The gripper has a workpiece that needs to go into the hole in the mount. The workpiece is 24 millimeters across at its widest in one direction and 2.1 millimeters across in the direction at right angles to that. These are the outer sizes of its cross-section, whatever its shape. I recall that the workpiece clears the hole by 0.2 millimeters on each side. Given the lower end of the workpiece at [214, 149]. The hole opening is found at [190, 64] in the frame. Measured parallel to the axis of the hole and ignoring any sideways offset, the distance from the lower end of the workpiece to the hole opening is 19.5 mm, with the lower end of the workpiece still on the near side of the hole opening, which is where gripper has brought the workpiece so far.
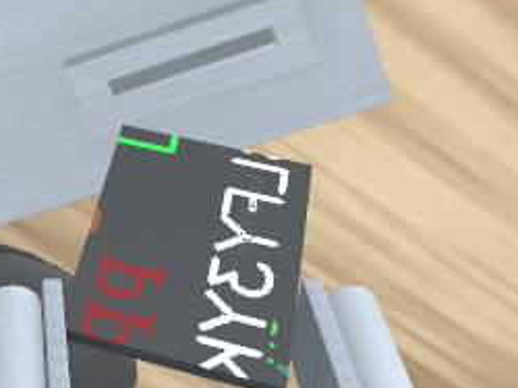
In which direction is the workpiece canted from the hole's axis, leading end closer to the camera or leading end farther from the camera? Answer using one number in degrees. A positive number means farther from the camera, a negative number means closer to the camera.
-2
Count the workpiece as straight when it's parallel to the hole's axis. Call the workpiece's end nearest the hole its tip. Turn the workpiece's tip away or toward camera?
away
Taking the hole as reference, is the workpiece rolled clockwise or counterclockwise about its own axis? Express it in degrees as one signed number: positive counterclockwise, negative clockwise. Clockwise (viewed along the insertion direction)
-22
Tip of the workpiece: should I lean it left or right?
Left.
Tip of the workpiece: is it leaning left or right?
Right.
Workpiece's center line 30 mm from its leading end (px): [172, 346]
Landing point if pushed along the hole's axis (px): [190, 64]
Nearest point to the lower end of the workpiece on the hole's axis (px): [215, 149]
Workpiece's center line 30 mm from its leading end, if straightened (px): [267, 330]
